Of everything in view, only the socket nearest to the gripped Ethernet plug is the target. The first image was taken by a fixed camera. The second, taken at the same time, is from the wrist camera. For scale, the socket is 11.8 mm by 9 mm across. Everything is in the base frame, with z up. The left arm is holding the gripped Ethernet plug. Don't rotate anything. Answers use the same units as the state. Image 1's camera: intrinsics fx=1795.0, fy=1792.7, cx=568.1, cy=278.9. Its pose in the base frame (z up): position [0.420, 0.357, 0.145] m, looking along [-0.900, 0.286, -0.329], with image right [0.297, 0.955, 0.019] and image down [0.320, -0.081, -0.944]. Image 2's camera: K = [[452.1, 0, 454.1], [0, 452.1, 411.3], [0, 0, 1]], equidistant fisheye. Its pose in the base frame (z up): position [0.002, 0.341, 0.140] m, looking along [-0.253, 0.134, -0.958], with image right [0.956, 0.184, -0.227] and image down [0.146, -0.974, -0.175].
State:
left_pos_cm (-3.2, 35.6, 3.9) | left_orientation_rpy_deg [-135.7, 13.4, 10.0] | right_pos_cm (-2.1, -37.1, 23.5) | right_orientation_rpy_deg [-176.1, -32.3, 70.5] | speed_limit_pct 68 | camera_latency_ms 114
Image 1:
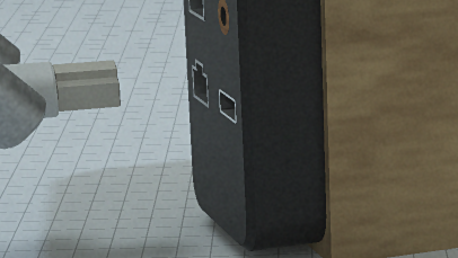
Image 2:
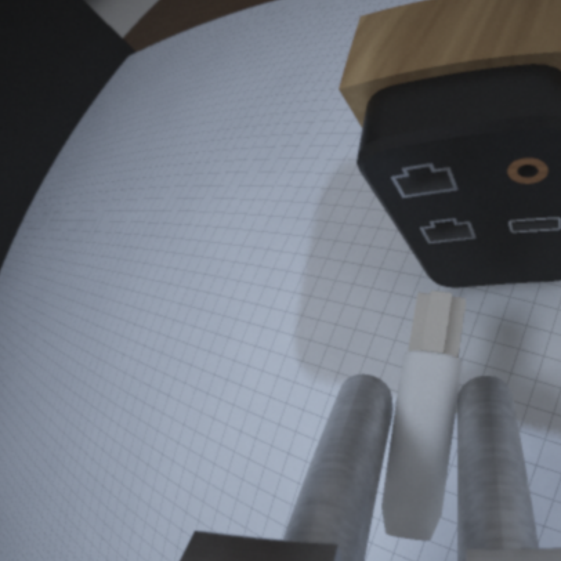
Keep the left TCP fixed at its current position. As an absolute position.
(-3.2, 35.6, 3.9)
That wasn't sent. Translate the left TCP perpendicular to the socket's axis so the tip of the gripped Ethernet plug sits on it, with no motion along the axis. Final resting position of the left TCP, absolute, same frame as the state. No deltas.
(-3.1, 35.6, 3.7)
